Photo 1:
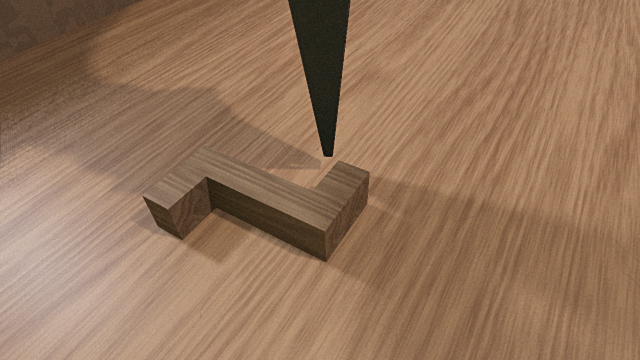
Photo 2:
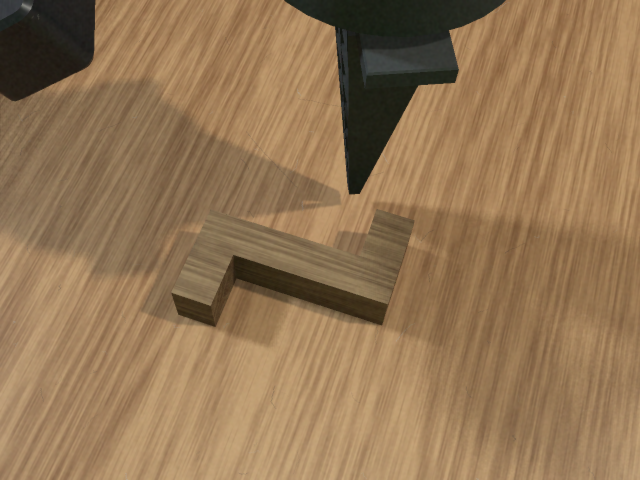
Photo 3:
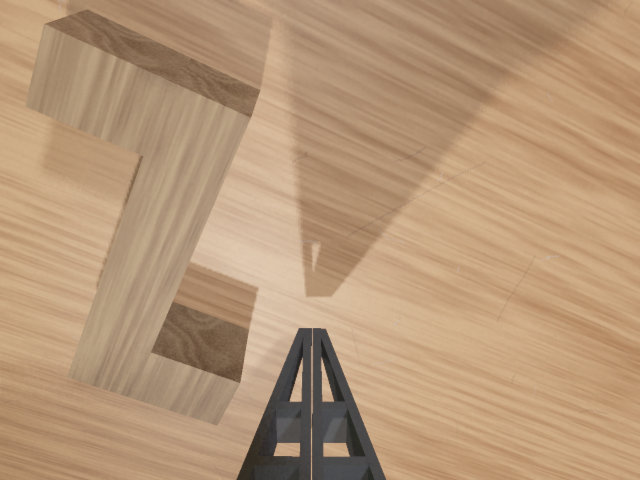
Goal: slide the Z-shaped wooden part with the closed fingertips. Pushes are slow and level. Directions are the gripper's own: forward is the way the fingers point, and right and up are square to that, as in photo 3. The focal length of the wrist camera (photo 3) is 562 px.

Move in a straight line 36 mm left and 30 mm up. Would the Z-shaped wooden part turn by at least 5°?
No.
